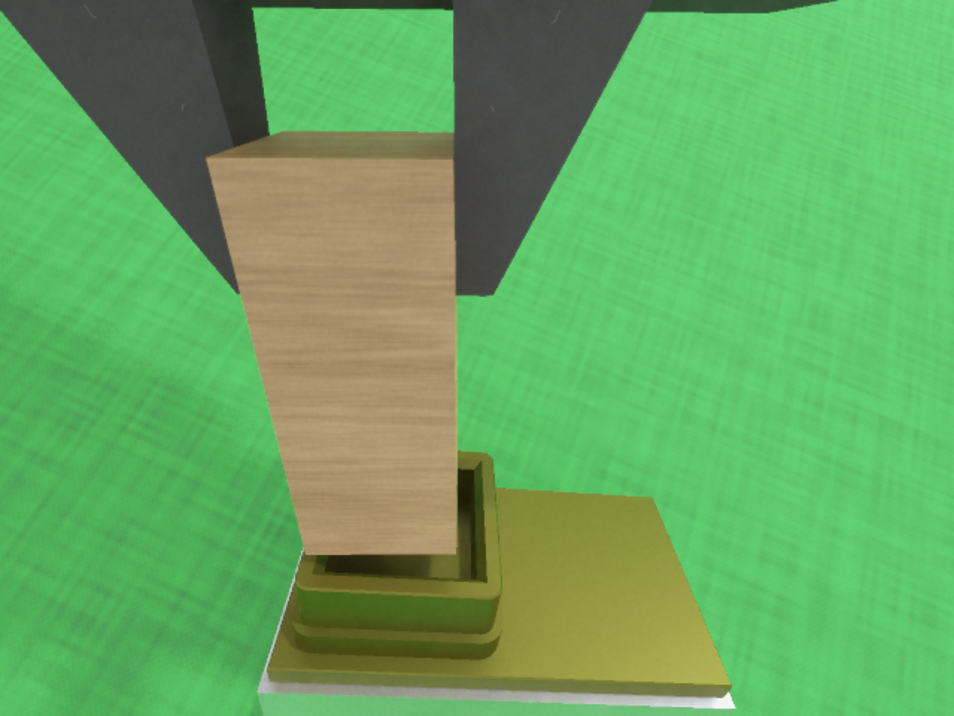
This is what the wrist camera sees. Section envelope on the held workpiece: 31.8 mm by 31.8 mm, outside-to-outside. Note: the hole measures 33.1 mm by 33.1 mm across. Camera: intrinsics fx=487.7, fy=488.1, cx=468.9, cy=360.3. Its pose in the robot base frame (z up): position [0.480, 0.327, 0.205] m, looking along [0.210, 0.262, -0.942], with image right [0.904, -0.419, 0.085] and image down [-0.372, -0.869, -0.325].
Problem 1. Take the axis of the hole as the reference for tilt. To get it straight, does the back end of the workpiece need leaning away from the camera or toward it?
Toward the camera

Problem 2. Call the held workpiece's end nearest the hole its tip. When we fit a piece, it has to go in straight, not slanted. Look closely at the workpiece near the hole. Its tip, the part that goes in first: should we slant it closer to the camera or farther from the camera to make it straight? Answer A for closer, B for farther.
B

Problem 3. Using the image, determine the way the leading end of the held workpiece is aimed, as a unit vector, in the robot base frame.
[-0.22, -0.61, -0.76]

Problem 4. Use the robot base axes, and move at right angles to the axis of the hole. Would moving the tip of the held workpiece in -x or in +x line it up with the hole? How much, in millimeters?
4 mm +x

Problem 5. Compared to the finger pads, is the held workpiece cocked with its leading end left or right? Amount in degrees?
0°

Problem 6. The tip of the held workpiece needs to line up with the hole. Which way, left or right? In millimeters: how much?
4 mm right

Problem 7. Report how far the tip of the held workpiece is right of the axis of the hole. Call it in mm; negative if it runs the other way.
-4

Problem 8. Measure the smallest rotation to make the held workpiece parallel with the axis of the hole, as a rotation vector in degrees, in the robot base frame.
[4, 3, -3]

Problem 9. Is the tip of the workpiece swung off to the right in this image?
Yes.

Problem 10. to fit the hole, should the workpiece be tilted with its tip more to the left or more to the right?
left

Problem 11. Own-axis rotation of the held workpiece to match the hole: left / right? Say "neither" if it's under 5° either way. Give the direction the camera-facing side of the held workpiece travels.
neither

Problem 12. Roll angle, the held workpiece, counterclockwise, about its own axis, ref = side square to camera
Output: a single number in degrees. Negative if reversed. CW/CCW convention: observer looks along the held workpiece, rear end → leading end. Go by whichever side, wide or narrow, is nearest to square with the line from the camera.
-12

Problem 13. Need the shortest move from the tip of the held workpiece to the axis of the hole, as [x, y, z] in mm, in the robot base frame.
[3.9, -2.1, 0.0]
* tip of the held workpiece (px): [390, 497]
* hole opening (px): [408, 508]
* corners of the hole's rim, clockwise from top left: [353, 456], [474, 464], [477, 574], [323, 566]
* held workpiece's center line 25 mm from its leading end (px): [381, 413]
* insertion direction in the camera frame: [-0.10, 0.84, 0.54]
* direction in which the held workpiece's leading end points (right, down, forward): [-0.01, 0.86, 0.51]
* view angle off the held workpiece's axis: 44°
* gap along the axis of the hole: 4 mm
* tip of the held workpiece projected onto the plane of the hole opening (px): [390, 507]
